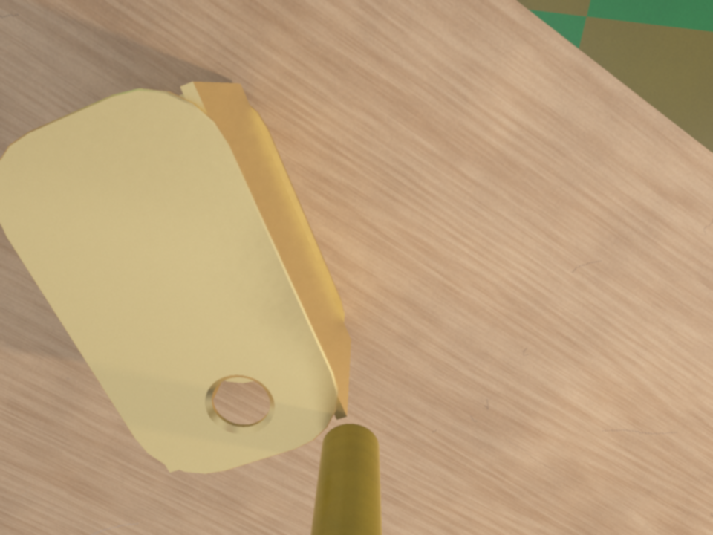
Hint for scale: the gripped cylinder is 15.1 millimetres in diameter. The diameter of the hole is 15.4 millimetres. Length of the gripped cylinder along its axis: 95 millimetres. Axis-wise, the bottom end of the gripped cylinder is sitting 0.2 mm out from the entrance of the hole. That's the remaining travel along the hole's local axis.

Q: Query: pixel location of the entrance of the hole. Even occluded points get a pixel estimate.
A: (239, 405)
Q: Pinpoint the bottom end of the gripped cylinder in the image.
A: (350, 442)
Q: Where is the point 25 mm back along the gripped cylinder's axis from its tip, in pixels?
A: (347, 517)
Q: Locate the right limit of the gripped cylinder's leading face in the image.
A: (371, 446)
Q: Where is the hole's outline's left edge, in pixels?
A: (210, 399)
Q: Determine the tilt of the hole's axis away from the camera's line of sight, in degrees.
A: 37°
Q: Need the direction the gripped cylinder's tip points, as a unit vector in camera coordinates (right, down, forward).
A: [0.02, -0.34, 0.94]
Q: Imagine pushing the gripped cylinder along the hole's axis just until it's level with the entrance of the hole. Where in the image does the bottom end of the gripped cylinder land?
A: (350, 441)
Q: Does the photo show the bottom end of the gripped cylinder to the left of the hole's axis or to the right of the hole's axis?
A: right
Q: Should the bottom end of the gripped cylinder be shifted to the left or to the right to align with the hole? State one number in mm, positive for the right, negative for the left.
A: -30.6
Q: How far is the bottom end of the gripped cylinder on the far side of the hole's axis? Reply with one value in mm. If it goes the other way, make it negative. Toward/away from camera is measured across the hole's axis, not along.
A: 5.0
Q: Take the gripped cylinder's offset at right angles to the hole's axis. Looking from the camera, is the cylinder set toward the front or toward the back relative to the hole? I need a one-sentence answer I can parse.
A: It is set toward the back.
